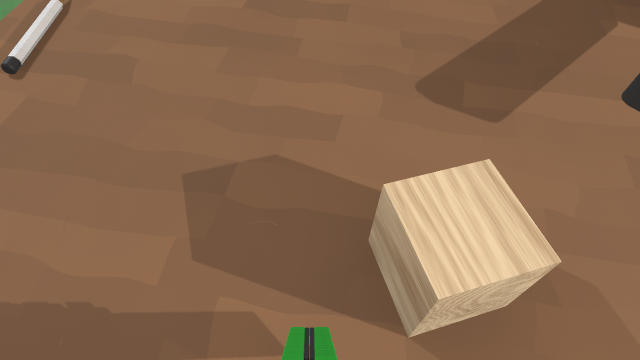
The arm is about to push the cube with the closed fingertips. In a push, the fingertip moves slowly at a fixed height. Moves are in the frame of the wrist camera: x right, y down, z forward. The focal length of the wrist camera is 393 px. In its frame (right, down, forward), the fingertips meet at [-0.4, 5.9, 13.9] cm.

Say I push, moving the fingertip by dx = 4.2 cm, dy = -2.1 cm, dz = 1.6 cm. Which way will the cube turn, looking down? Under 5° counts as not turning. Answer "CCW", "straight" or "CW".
straight

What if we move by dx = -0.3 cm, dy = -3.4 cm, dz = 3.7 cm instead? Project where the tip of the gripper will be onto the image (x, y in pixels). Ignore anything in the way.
[303, 234]

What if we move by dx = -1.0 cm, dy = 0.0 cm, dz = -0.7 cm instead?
[279, 354]
